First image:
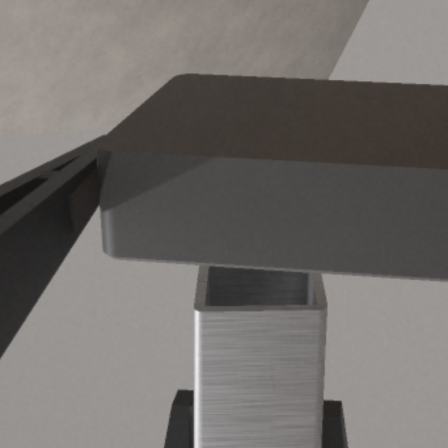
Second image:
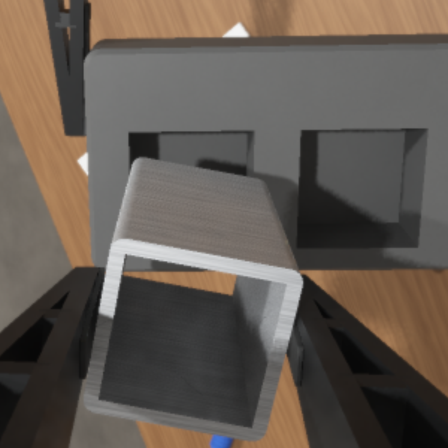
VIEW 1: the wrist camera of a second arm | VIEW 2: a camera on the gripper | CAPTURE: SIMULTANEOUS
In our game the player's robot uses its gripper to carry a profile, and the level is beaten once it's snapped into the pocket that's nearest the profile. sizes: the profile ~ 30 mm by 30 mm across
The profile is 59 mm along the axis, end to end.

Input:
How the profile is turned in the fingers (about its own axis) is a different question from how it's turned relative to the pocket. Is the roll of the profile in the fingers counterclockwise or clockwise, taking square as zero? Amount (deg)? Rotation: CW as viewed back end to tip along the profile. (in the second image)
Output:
Clockwise, 9 degrees

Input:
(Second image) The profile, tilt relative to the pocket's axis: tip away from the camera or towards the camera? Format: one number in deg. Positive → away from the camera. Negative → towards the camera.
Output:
2

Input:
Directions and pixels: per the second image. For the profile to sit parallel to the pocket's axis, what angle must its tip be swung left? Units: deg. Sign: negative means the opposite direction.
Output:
1

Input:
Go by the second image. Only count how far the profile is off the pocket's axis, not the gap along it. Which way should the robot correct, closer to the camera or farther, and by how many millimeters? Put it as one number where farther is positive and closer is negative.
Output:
-2.7 mm

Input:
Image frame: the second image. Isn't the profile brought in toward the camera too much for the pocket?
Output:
No

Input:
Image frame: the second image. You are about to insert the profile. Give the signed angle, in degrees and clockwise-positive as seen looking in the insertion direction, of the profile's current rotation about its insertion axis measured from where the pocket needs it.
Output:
+11°

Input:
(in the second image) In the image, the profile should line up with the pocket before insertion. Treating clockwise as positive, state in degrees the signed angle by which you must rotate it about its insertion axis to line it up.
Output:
-11°
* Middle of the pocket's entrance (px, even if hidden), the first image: [263, 195]
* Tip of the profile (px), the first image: [260, 278]
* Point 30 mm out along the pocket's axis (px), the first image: [263, 311]
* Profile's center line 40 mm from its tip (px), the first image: [257, 423]
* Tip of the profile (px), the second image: [188, 232]
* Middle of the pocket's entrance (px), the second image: [191, 191]
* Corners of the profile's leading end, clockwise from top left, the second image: [133, 155], [269, 180], [240, 306], [110, 282]
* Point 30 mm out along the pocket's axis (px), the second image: [194, 231]
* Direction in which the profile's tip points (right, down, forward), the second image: [0.04, -0.28, 0.96]
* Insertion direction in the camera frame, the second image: [0.02, -0.31, 0.95]
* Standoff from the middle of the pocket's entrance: 22.9 mm
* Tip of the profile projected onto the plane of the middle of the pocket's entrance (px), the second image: [186, 202]
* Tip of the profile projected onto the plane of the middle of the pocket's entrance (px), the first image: [260, 190]

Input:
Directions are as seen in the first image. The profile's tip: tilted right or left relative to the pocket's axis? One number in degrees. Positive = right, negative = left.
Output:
1
